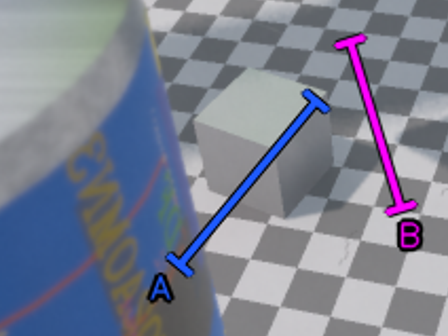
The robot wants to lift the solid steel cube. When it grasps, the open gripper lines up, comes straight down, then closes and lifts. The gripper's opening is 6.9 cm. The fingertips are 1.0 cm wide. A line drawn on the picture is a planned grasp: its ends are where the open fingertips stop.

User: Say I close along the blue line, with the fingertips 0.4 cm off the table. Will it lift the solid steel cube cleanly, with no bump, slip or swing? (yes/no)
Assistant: yes
